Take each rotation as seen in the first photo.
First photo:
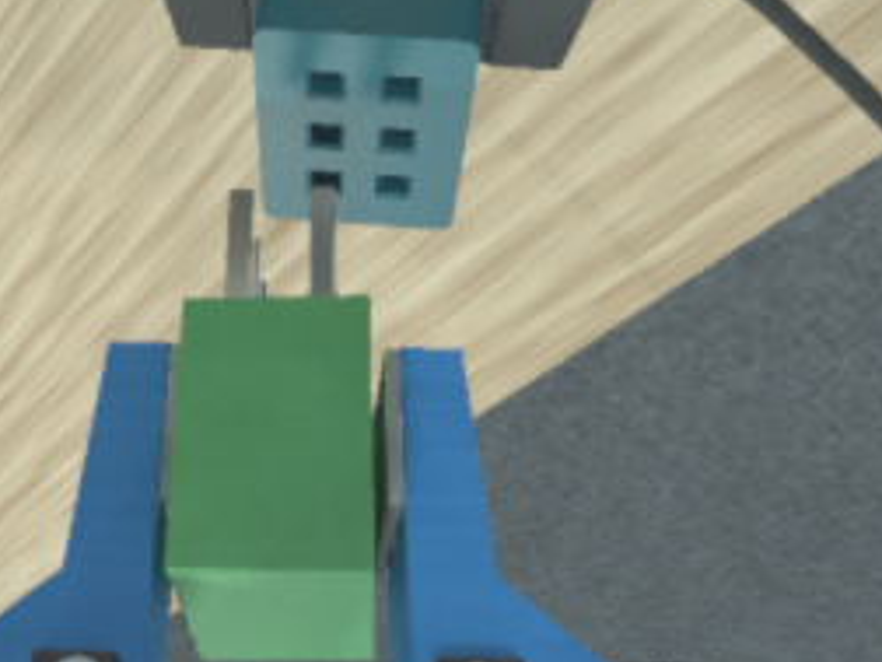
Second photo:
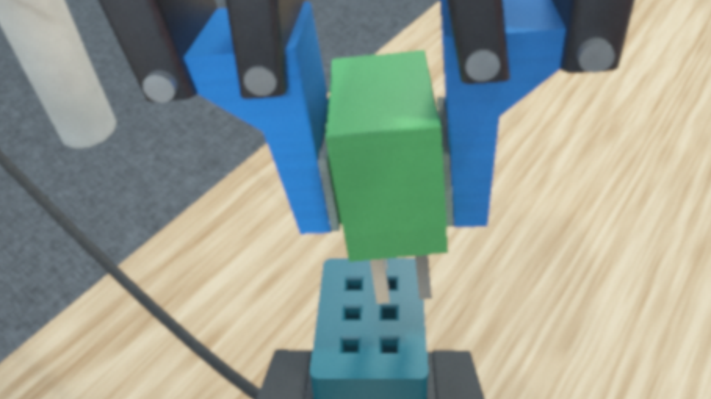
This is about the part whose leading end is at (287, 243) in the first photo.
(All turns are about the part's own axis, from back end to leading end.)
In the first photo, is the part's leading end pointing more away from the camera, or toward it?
away
